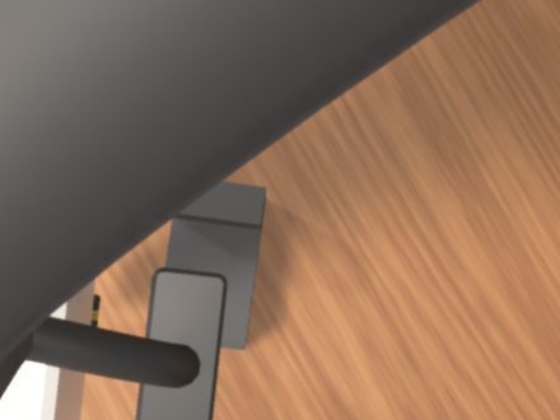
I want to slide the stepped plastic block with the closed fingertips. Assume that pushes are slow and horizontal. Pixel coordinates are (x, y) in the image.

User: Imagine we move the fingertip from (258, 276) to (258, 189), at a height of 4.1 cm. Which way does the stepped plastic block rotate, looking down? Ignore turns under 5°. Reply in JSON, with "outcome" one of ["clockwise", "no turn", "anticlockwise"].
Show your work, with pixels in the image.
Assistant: In the image, it goes mostly up.
The center of mass is at (213, 246). Projected to the push's height, it's at (210, 243).
The push's line passes right of the center of mass.
Pushing up, right of the center of mass, turns it counterclockwise.
Answer: {"outcome": "anticlockwise"}
